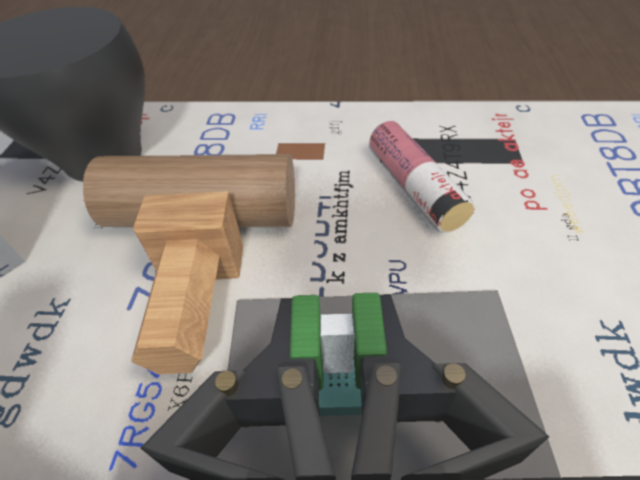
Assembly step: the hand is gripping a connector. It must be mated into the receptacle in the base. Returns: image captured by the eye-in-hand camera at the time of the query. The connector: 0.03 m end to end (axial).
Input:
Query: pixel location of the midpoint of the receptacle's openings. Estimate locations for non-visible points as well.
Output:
(338, 380)
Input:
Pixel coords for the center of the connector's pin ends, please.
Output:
(338, 372)
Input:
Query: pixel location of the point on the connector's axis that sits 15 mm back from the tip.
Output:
(337, 349)
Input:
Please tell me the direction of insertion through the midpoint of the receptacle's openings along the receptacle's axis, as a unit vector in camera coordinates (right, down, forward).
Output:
[0.05, 0.66, 0.75]
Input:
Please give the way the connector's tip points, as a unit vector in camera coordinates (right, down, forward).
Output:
[0.04, 0.66, 0.75]
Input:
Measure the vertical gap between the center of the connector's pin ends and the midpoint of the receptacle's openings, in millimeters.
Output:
7
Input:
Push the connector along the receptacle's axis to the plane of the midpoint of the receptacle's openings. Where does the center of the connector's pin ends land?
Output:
(338, 380)
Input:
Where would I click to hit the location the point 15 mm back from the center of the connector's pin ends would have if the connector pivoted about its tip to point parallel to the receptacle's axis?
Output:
(337, 349)
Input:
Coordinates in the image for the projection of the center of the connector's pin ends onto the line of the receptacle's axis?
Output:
(338, 372)
